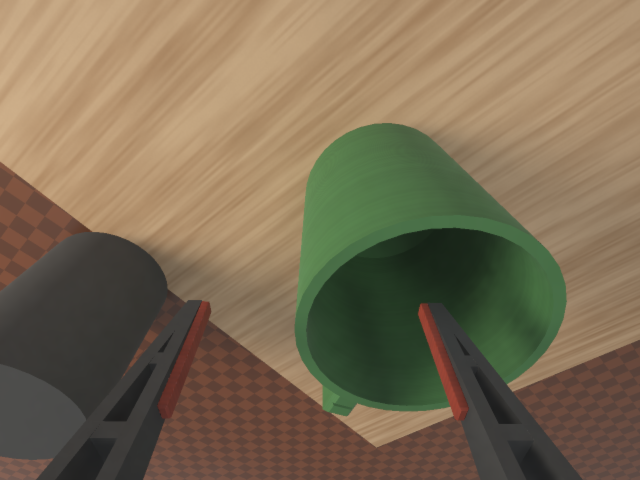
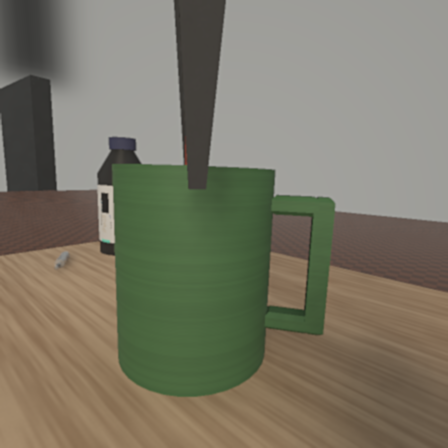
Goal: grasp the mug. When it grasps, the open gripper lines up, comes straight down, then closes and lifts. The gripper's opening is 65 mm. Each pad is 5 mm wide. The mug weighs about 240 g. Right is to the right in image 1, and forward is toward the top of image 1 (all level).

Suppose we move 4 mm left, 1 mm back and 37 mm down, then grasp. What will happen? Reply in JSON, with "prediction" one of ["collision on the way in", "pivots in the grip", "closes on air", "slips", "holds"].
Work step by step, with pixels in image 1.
Open fingertips: (226, 245) and (386, 247)
Their height above the table: 53 mm
Way in: clear.
The fingers overlap it by 44 mm from their tips.
Width at the pads: 3 mm
Once gripped, the pads press on it head-on.
Weight: about 240 g
Center of mass: (386, 249), 36 mm horizontally from the middle of where it's gripped
The pads can hold that.
Answer: {"prediction": "holds"}

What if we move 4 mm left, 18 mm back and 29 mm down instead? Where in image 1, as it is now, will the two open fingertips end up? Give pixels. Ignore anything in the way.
(227, 291) and (385, 293)

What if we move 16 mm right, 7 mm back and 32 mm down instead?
(274, 264) and (435, 266)

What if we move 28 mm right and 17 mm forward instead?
(298, 259) and (524, 262)

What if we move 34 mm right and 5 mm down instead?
(319, 294) and (518, 296)

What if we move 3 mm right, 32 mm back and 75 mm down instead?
(262, 257) and (381, 258)

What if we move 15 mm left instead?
(162, 305) and (370, 308)

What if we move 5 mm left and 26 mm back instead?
(208, 361) and (393, 363)

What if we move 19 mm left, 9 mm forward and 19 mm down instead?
(165, 248) and (353, 251)
